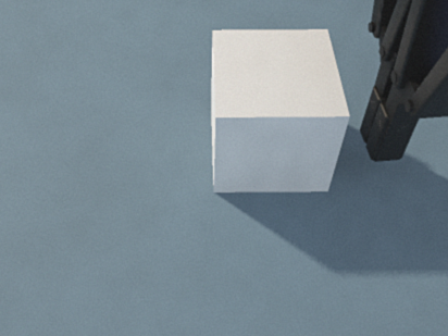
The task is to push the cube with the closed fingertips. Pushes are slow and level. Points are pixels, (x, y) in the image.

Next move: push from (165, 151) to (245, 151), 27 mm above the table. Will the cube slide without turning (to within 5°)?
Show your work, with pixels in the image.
In the image, it goes mostly right.
The center of mass is at (270, 111).
The push's line passes below the center of mass.
Pushing right, below the center of mass, turns it counterclockwise.
Answer: No.
